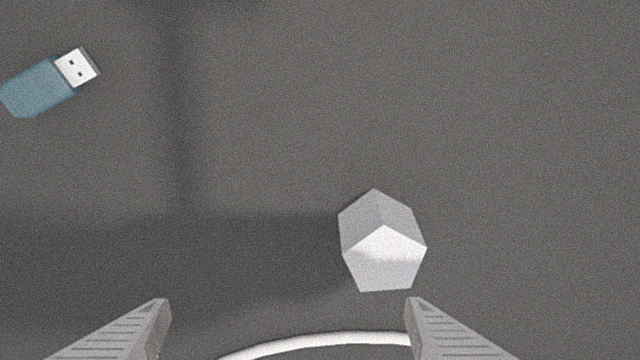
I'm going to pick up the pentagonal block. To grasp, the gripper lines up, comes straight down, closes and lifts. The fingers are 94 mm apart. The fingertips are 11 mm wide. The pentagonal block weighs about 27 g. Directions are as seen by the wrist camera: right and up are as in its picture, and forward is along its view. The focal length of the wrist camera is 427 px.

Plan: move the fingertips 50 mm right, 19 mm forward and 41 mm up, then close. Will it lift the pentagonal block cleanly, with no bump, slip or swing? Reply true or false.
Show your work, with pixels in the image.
Open fingertips: (298, 203) and (508, 203)
Their height above the table: 20 mm
Way in: clear.
The fingers overlap it by 14 mm from their tips.
They meet a corner or a slope.
That's too steep for friction to hold.
Answer: false

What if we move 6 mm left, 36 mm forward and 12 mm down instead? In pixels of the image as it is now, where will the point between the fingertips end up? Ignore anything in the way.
(280, 311)
